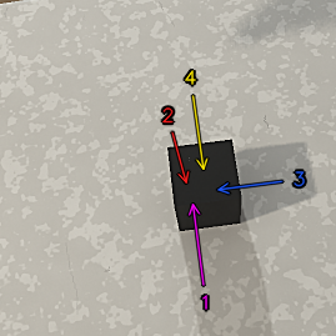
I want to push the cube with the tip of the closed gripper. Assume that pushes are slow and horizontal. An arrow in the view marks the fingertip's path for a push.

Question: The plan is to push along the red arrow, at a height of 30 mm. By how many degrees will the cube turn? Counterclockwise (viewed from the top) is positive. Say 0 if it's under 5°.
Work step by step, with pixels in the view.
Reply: The push goes from (172, 132) to (186, 182).
In the view, it goes mostly down.
The center of mass is at (205, 186). Projected to the push's height, it's at (204, 179).
The push's line passes left of the center of mass.
Pushing down, left of the center of mass, turns it counterclockwise.
Answer: 31
